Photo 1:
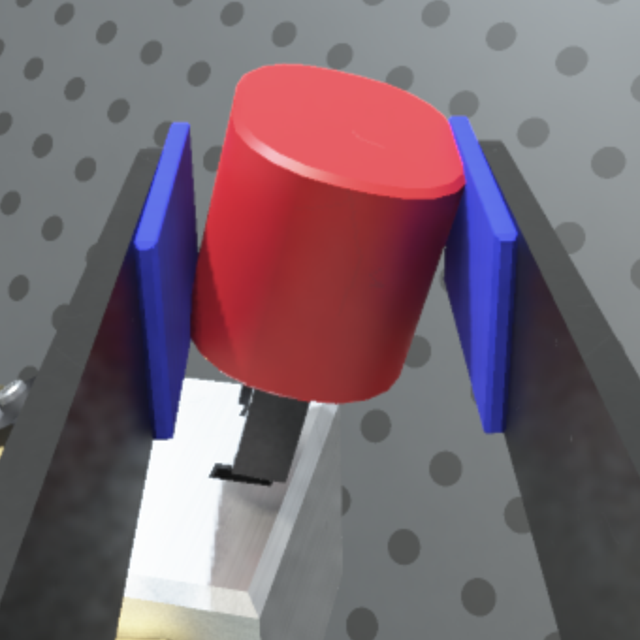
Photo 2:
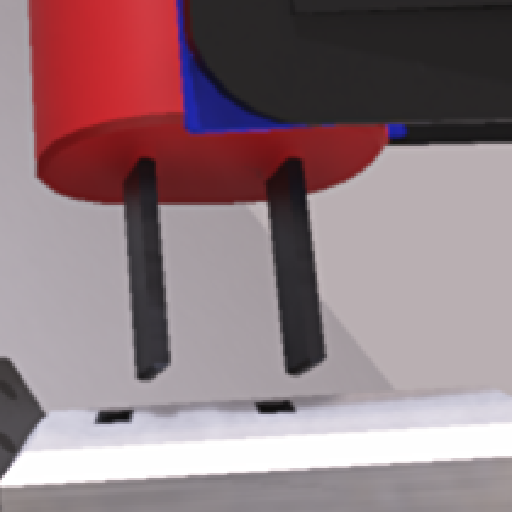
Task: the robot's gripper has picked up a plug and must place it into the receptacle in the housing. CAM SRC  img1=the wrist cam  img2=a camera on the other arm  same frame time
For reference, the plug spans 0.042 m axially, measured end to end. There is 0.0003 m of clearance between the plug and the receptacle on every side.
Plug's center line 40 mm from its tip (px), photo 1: (345, 139)
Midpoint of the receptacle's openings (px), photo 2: (194, 412)
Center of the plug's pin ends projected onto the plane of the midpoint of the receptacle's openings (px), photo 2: (232, 407)
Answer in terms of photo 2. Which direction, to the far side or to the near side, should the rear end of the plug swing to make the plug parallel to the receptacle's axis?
Near side
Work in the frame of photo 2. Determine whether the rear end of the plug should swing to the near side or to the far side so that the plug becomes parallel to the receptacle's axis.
Near side
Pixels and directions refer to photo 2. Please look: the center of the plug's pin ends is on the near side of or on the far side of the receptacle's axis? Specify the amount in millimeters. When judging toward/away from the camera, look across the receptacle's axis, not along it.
Far side, 1.4 mm
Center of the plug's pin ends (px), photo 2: (230, 372)
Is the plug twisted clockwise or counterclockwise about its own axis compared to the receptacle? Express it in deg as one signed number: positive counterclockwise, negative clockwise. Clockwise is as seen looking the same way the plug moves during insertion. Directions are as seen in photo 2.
14
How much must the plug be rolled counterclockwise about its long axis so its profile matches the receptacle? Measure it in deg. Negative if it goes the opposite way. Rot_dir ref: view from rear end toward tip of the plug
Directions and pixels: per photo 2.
-14
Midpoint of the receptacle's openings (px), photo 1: (257, 442)
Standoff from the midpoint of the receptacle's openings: 2.7 mm
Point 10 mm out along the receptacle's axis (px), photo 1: (253, 373)
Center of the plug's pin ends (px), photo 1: (260, 440)
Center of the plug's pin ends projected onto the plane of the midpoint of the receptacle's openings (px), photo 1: (261, 458)
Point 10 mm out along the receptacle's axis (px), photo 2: (186, 283)
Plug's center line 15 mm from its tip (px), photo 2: (213, 191)
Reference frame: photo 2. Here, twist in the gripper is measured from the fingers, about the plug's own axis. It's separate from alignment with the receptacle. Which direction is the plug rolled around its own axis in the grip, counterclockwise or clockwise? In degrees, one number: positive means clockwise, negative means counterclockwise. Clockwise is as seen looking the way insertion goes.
0
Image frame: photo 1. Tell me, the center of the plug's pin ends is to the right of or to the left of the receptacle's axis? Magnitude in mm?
Right, 0.4 mm
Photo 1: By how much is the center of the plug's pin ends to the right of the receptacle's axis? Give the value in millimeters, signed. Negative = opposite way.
0.4
